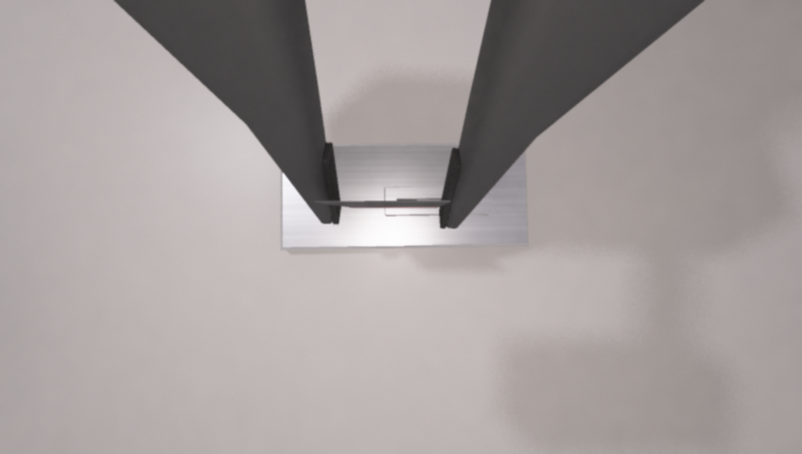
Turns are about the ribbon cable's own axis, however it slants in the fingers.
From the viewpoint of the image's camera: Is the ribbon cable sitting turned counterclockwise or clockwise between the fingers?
Counterclockwise

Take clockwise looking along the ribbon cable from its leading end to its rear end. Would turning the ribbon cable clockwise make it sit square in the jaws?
No

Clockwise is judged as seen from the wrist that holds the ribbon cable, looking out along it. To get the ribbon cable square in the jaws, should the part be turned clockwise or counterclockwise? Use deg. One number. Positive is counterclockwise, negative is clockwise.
-2

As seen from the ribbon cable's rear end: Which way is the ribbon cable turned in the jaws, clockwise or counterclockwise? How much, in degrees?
Counterclockwise, 2 deg
